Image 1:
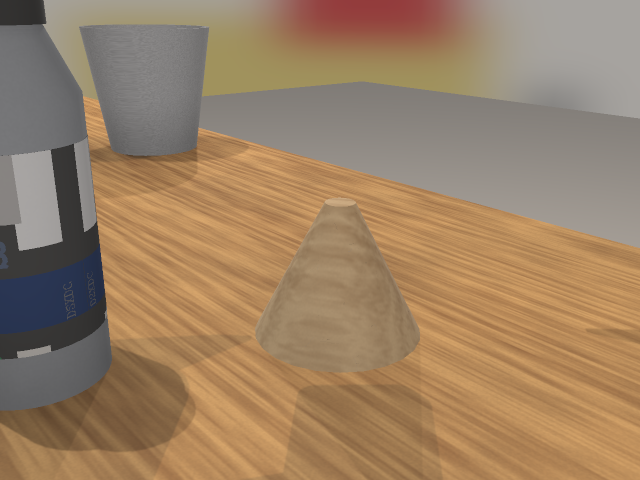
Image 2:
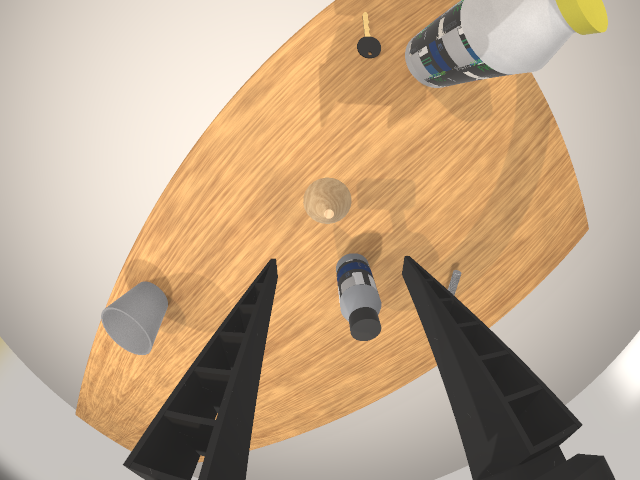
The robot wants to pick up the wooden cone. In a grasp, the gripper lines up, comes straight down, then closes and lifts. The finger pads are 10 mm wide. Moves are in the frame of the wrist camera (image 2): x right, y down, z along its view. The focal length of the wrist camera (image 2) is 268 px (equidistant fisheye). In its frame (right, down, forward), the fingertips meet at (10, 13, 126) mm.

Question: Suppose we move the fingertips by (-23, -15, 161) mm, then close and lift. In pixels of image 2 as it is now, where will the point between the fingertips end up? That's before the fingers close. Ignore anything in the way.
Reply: (307, 237)

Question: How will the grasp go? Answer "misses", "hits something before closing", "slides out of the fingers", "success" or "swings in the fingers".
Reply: misses

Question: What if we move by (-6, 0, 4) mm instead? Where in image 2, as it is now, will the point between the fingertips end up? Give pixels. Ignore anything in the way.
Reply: (328, 266)

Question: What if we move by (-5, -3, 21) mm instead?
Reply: (329, 258)

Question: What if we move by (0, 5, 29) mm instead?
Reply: (337, 270)

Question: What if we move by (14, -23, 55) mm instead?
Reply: (355, 225)
